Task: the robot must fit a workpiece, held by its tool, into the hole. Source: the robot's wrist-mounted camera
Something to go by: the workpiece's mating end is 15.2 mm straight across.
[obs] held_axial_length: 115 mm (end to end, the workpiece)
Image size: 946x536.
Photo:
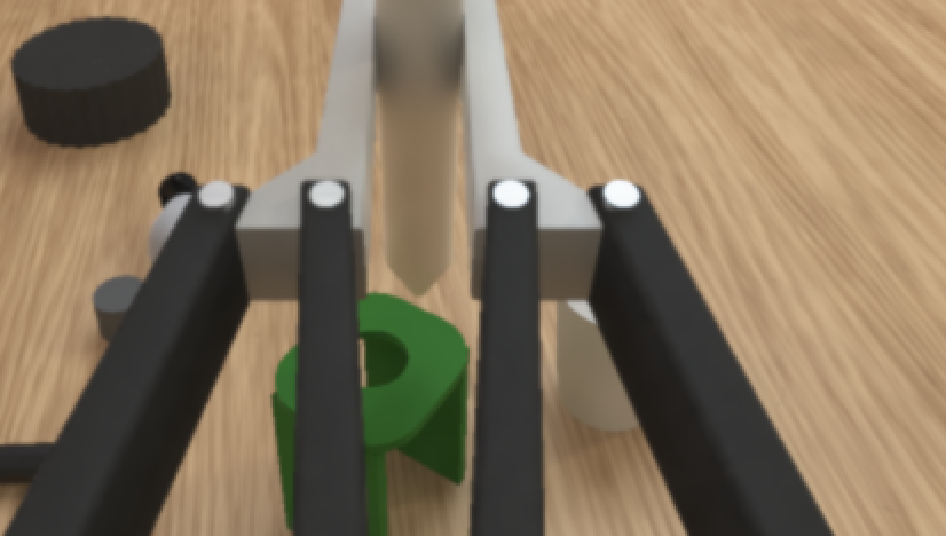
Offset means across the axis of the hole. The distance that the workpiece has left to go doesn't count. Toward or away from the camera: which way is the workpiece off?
Away from the camera
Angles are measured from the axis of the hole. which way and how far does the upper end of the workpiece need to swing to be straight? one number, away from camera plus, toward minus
+11°
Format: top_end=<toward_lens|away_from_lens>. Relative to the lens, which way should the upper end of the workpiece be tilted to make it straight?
top_end=away_from_lens
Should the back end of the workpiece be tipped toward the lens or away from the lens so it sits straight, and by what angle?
Away from the lens, 11°
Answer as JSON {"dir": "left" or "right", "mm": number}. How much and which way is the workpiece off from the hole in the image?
{"dir": "right", "mm": 11.1}
